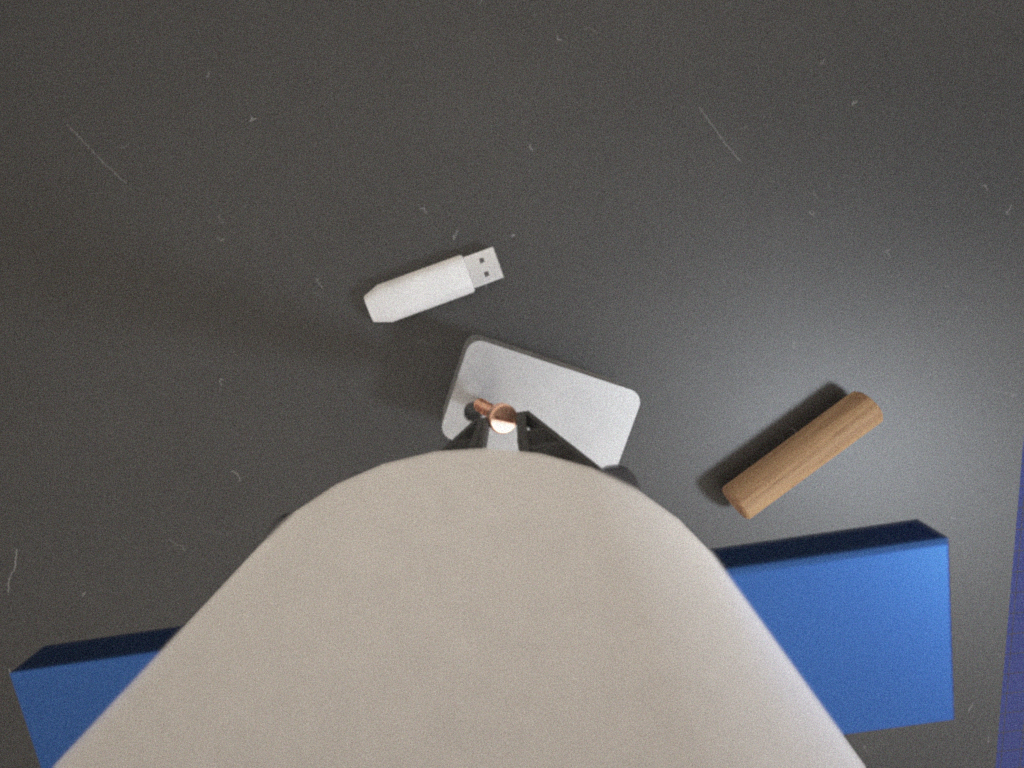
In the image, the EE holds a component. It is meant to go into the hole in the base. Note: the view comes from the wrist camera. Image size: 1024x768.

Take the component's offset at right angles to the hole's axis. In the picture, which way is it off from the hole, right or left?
right
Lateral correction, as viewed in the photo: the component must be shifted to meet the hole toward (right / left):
Left
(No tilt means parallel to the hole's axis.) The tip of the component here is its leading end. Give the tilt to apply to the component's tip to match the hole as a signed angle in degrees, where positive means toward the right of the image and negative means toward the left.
+15°
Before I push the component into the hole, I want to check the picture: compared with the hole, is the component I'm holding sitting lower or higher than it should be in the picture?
higher
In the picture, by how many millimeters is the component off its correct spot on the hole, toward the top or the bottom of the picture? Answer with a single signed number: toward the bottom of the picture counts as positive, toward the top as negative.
-2.7 mm
